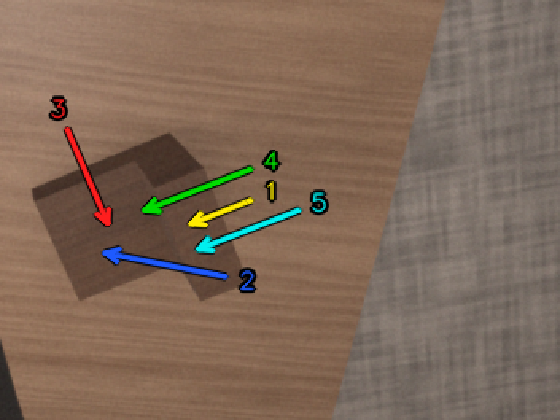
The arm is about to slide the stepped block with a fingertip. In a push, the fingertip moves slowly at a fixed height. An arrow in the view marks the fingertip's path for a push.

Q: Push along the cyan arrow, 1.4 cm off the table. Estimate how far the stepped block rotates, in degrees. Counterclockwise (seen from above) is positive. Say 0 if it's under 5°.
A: -21
